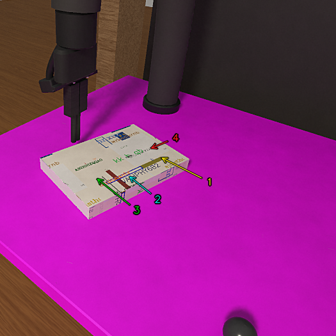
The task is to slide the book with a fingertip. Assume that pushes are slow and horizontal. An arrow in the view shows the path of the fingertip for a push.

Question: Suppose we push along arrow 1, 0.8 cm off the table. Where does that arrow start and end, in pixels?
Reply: From (201, 177) to (162, 158)

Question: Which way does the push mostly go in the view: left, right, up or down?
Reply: left

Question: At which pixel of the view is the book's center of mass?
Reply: (114, 163)

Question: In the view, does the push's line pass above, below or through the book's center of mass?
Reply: Above it

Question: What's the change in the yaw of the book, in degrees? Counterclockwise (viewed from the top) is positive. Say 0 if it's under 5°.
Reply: 16
